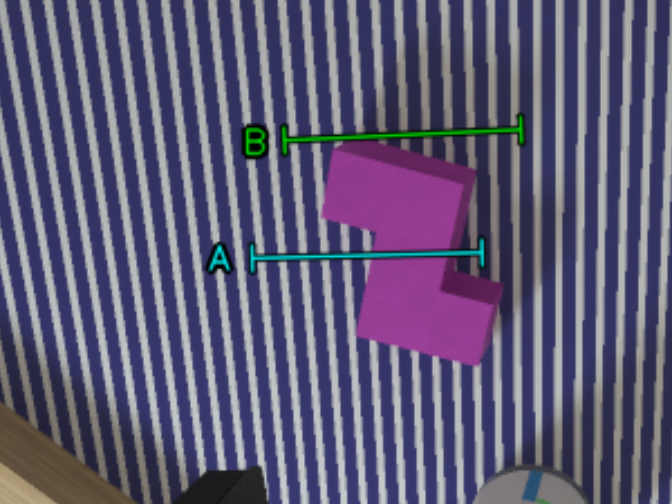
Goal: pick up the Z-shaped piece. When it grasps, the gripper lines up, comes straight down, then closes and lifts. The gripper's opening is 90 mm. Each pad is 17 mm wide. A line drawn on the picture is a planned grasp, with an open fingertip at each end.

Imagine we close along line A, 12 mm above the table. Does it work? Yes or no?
Yes
